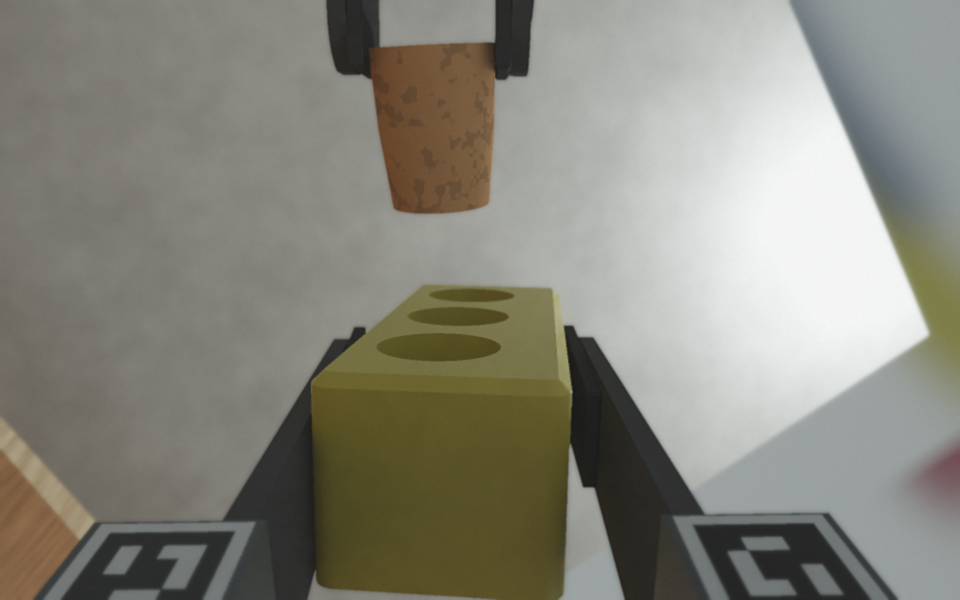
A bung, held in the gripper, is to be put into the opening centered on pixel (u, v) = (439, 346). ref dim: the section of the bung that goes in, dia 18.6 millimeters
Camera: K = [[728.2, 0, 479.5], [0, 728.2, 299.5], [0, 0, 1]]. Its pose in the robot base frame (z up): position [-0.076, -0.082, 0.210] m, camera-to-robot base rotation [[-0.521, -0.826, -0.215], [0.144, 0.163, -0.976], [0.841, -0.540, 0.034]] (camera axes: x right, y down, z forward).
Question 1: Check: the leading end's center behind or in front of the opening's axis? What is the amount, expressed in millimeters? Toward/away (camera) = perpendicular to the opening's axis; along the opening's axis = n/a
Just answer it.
Behind, 10.5 mm
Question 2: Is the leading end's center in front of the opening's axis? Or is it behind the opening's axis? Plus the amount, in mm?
Behind, 10.5 mm
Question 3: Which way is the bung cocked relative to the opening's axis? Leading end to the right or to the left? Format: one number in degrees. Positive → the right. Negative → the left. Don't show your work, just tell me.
4
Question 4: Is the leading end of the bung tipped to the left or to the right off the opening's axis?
Right
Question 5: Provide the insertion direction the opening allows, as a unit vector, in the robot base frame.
[-0.84, 0.00, -0.54]
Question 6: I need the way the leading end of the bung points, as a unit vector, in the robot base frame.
[-0.87, -0.14, -0.46]
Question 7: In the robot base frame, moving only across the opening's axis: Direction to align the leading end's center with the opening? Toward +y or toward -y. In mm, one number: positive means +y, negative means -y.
10.5
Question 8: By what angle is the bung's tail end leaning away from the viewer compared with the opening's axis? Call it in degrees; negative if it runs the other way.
-9
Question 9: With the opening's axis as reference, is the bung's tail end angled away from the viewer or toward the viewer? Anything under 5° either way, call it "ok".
Toward
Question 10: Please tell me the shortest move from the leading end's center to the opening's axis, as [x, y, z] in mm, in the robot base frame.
[0.7, 10.5, -1.0]
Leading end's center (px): (441, 204)
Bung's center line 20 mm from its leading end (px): (433, 77)
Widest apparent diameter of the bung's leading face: 96 px
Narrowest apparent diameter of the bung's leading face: 18 px
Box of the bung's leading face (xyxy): [393, 195, 489, 214]
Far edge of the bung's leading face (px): (440, 196)
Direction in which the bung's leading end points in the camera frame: [0.04, 0.95, 0.31]
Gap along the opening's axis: 21.5 mm
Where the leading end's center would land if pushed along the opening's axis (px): (440, 332)
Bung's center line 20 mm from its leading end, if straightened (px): (442, 78)
